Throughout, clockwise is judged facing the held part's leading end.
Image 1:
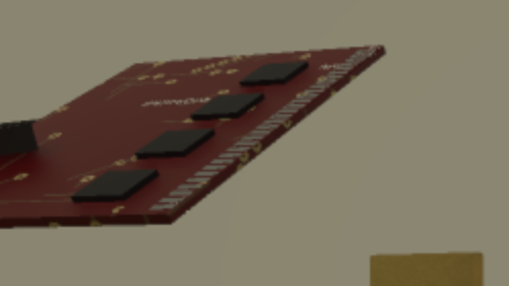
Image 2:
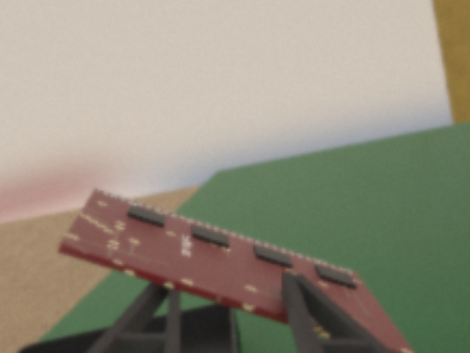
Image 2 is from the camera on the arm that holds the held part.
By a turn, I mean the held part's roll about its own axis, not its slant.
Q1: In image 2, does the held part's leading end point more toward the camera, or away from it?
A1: away

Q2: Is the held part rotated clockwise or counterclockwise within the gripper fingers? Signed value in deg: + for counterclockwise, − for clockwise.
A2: 17
